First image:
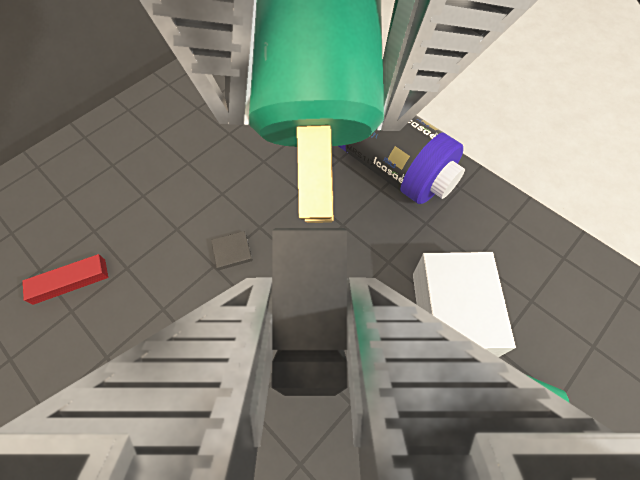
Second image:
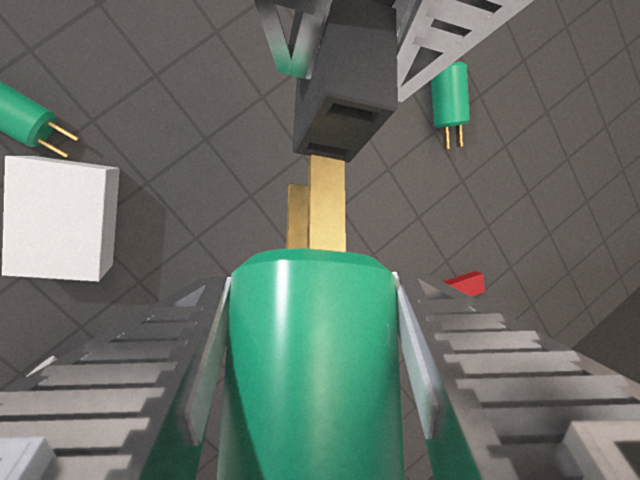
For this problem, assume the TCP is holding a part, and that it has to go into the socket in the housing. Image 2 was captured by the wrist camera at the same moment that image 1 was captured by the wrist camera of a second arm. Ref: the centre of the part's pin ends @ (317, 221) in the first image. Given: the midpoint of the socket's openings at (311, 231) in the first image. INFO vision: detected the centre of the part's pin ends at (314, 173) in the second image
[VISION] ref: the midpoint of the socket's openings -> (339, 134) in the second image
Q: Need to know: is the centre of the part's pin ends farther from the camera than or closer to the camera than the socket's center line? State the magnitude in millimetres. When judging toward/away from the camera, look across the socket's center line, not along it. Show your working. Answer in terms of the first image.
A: The first image: tip at (317, 221), socket at (311, 231)
The second image: tip at (314, 173), socket at (339, 134)
Let g be the gap along the axis, d the offset away from the first image's camera, and s the offset to the right in the first image
s ≈ 1.3 mm
In the first image it looks 2.2 mm out along the axis: 1.0 g - 0.06 d = 2.2
In the second image it looks 7.3 mm out along the axis: 0.86 g + 0.48 d - 0.16 s = 7.3
Solving: g = 2.8 mm, d = 10.6 mm
So: farther, 10.6 mm

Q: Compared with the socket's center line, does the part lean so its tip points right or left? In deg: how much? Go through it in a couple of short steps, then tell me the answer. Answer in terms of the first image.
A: Tip at (317, 221)
30 mm back along its center line: (314, 78)
If it were straight, that would be at (317, 80)
The difference has a component of 2.9 px left
At about 4.72 px/mm, that's 2.9 / 4.72 = 0.6 mm
Its tail end leans asin(0.6 / 30) = 1° that way, so its tip points right
So: right, 1°

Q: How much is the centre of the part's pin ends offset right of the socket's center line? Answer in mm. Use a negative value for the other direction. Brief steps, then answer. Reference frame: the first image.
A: Tip at (317, 221), socket at (311, 231)
Gap along the axis ≈ 2.9 mm
Pushed straight in, it lands at (317, 234)
Its miss has a component of 6.6 px right
Scale that way ≈ 5.09 px/mm
Offset = 6.6 / 5.09 = 1.3 mm
So: 1.3

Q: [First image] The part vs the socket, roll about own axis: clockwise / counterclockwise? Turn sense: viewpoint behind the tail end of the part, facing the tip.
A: clockwise

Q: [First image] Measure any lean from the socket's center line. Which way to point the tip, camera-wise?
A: Toward the camera.

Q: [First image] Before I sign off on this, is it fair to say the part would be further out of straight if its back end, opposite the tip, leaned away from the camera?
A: No

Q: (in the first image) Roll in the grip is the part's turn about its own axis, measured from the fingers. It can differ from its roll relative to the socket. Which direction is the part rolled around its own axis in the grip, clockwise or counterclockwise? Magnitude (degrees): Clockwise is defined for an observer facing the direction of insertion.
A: clockwise, 21°
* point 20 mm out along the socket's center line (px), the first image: (311, 124)
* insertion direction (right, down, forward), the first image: [0.00, 1.00, -0.04]
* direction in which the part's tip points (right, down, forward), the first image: [0.02, 1.00, -0.01]
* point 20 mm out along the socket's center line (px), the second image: (336, 247)
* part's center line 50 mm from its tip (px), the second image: (310, 463)
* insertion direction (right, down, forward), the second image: [0.04, -0.96, 0.27]
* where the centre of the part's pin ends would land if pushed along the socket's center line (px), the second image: (314, 159)
